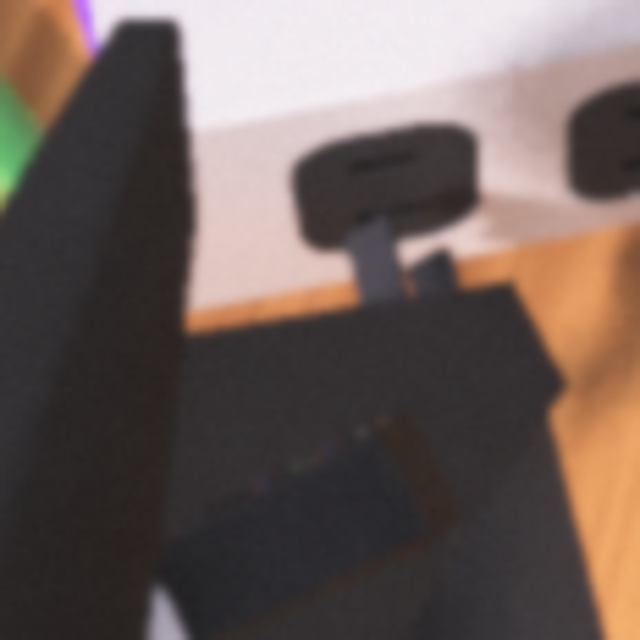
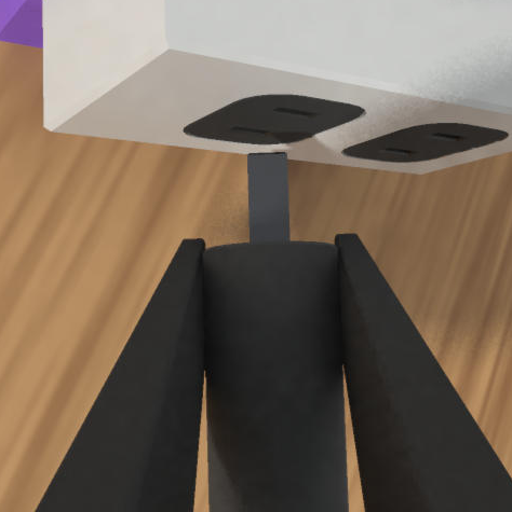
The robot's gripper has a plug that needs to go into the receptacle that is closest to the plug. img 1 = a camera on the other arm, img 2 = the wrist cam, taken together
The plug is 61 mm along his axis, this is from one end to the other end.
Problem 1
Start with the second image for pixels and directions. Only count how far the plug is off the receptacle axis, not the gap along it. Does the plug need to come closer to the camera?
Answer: Yes.
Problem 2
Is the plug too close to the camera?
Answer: No.
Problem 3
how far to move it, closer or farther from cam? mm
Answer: closer, 1.6 mm
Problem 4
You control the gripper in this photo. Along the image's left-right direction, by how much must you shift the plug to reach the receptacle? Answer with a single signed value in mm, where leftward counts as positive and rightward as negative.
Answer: -1.0 mm
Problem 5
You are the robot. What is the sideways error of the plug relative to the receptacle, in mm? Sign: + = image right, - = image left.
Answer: -1.0 mm
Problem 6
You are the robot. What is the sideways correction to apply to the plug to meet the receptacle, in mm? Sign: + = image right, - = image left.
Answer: +1.0 mm
